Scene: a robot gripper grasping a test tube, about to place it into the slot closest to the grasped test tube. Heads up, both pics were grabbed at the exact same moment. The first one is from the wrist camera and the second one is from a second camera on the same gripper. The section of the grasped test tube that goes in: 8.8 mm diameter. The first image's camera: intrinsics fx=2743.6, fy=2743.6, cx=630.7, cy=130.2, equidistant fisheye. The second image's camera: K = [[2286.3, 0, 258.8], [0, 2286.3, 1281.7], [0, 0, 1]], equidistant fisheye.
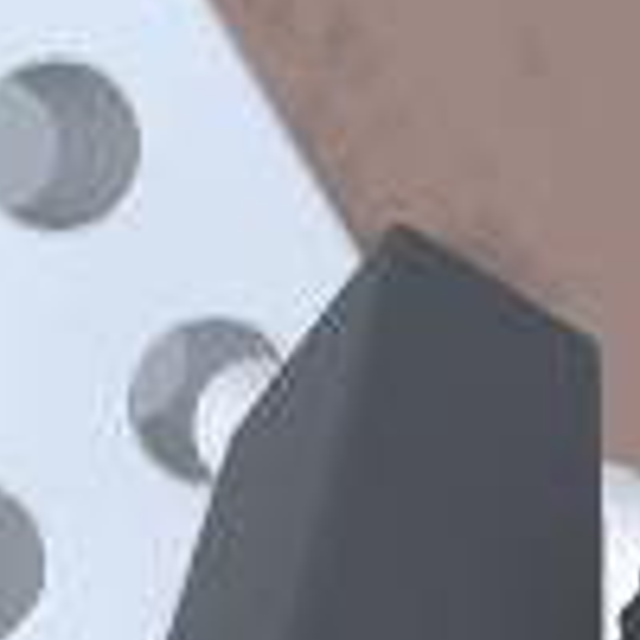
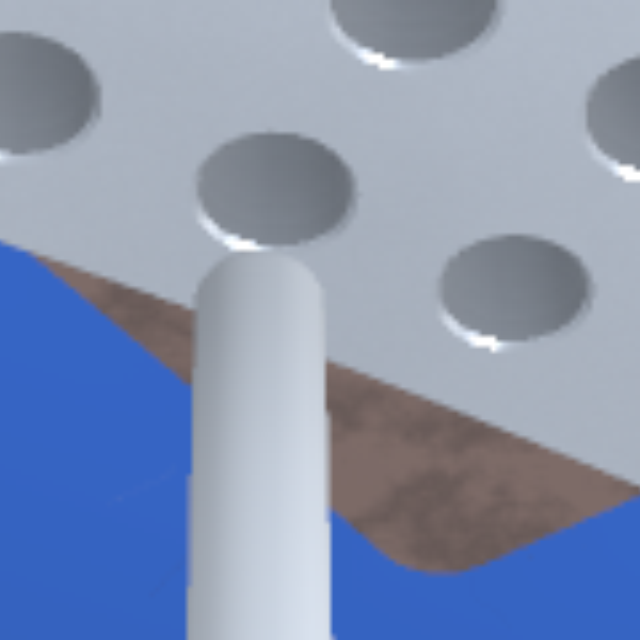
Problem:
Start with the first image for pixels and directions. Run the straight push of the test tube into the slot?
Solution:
Yes. It's lined up and straight, so slide it straight in.
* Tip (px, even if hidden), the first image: (259,425)
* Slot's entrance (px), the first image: (217,403)
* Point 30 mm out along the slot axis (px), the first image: (317,451)
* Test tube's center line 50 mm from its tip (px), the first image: (459,519)
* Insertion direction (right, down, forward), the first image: [-0.33, 0.01, 0.94]
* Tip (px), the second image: (259,291)
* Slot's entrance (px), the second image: (274,195)
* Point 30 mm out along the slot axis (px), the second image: (264,493)
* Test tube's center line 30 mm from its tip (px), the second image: (259,619)
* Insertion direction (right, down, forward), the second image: [0.03, -0.92, 0.39]
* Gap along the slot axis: 10.6 mm
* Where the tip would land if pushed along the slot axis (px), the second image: (263,195)
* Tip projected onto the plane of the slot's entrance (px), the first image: (227,409)
